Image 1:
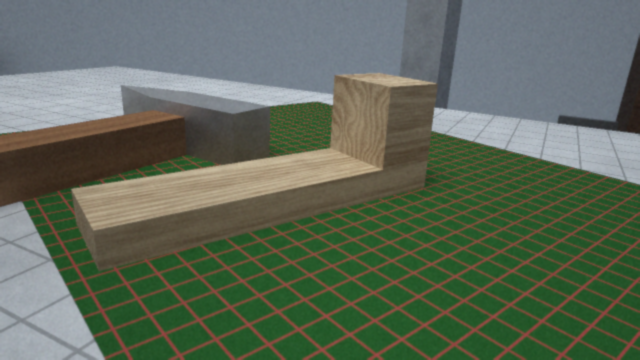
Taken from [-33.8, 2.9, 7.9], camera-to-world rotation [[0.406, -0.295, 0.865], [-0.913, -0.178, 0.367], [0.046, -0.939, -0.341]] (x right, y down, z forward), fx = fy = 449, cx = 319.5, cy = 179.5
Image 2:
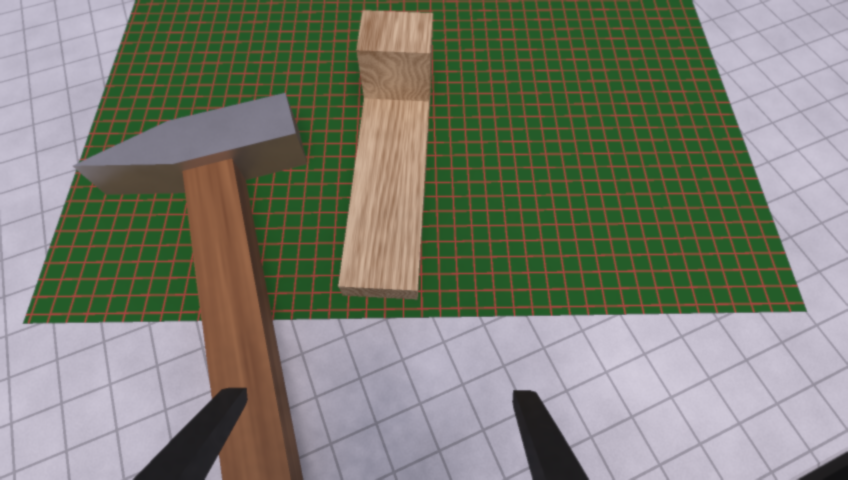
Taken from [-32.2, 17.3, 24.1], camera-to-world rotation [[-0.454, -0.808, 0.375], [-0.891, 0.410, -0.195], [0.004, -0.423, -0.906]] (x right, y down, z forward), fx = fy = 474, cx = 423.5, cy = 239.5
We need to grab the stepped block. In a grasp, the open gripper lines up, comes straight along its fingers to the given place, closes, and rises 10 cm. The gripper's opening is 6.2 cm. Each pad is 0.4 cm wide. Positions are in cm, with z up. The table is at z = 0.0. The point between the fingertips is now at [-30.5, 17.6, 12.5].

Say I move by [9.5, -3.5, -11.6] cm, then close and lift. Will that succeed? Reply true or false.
true

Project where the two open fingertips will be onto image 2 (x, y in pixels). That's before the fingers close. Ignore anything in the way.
[325, 228] and [439, 229]

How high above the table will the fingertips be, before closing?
0.9 cm

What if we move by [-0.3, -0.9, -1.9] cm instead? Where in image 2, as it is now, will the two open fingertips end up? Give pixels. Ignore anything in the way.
[306, 397] and [534, 399]

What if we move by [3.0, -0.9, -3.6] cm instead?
[280, 309] and [468, 311]

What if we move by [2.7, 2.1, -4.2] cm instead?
[202, 364] and [392, 365]

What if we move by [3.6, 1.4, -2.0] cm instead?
[188, 312] and [398, 313]

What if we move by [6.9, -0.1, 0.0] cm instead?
[176, 170] and [391, 172]

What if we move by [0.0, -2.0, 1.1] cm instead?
[319, 343] and [599, 346]

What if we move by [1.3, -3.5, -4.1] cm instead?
[376, 323] and [560, 324]
